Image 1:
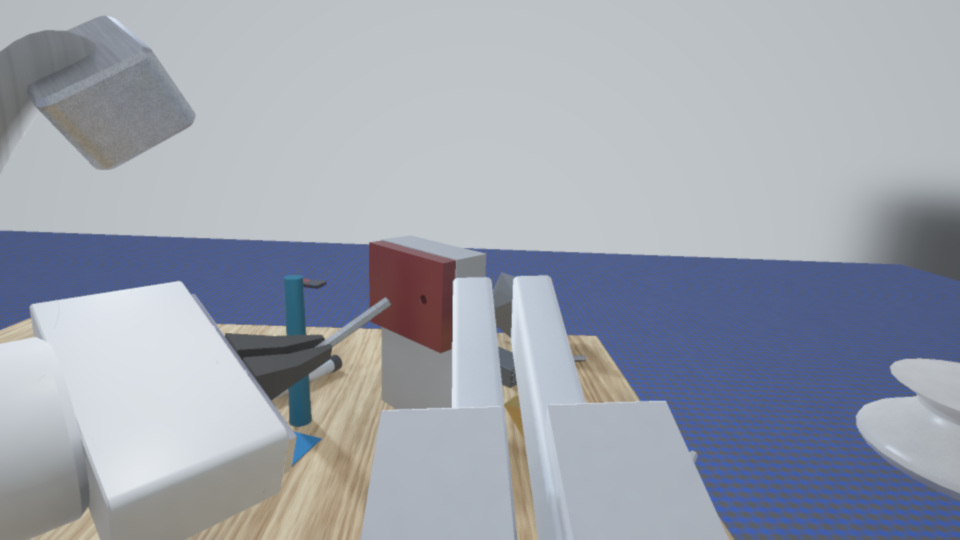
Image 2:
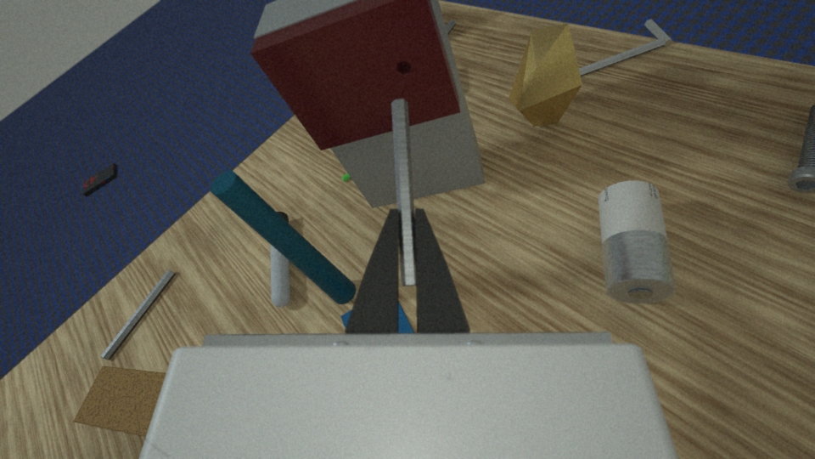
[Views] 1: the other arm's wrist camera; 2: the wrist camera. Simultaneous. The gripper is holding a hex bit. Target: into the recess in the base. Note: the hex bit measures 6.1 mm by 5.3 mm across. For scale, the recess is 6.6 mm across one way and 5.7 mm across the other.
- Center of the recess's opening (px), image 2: (404, 68)
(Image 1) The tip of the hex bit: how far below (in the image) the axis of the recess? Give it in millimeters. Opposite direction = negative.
-4
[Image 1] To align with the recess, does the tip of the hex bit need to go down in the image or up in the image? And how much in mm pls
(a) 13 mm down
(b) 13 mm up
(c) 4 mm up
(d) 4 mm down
d
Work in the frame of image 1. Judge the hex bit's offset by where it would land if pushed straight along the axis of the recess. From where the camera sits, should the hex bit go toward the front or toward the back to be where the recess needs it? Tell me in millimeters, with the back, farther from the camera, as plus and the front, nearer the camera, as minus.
+2 mm
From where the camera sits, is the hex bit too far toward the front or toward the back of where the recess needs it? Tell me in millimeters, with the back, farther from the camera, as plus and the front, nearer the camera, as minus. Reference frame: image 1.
-2 mm
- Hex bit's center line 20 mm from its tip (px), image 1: (360, 321)
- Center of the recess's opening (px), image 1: (423, 300)
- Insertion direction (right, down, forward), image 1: [0.68, -0.16, 0.72]
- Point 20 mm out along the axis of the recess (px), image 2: (404, 99)
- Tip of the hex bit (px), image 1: (388, 301)
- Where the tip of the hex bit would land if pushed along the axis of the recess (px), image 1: (422, 292)
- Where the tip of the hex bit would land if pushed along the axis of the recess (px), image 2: (399, 58)
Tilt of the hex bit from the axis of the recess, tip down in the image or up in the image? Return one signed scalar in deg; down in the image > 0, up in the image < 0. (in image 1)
-21
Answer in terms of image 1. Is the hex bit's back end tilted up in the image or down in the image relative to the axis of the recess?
Down
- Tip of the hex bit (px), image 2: (399, 101)
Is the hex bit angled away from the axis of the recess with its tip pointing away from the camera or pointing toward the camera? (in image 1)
Toward
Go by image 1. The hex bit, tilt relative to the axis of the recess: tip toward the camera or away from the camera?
Toward
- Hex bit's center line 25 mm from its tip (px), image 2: (403, 166)
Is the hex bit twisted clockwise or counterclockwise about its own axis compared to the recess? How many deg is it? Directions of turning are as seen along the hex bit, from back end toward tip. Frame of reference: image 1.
Clockwise, 19°
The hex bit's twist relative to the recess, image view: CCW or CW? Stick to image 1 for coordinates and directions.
CW
